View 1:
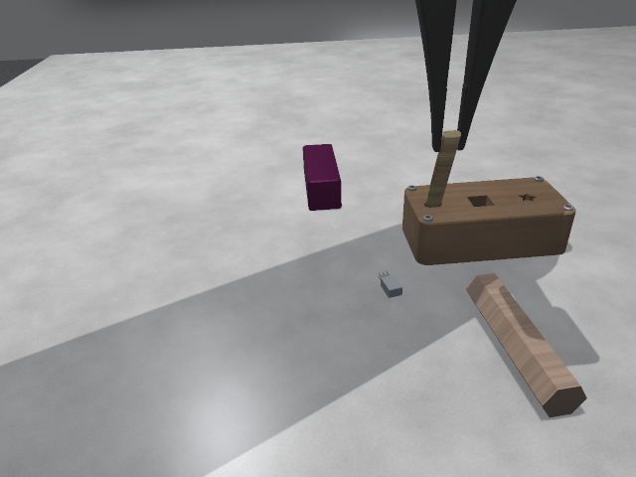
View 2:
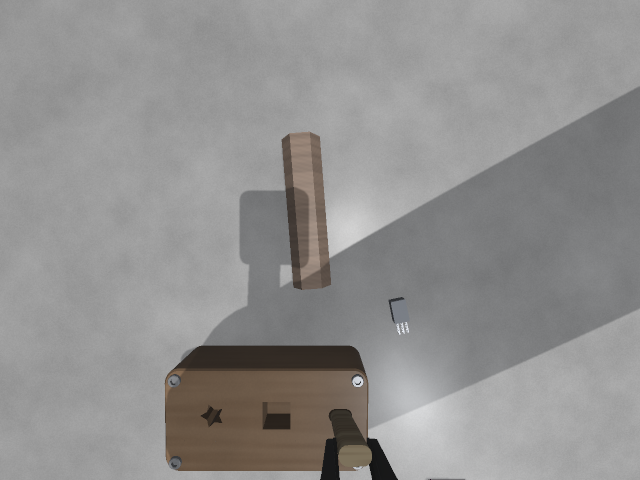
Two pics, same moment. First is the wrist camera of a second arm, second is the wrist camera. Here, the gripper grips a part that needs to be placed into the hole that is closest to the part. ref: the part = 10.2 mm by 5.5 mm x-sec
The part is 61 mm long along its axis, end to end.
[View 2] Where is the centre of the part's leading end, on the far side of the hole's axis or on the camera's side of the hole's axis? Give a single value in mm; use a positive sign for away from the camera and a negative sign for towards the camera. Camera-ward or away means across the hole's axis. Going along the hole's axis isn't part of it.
0
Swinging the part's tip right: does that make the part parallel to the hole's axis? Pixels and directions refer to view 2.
Yes
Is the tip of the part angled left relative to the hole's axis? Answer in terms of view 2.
Yes
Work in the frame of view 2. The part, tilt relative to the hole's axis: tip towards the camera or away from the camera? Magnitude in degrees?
Away, 21 degrees
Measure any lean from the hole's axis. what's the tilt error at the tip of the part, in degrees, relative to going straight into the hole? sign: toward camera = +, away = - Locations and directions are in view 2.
-21°
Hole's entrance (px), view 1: [433, 204]
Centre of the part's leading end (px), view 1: [433, 203]
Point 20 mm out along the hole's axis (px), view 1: [435, 176]
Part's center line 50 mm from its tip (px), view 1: [448, 147]
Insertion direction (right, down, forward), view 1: [0.04, 0.85, 0.53]
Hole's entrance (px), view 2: [340, 415]
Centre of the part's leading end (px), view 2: [340, 416]
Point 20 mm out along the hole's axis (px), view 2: [343, 444]
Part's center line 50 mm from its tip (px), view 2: [351, 445]
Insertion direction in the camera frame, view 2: [0.00, -0.03, 1.00]
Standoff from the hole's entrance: 1 mm
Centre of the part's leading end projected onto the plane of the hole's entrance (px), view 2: [340, 415]
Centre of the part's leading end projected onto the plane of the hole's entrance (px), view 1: [433, 204]
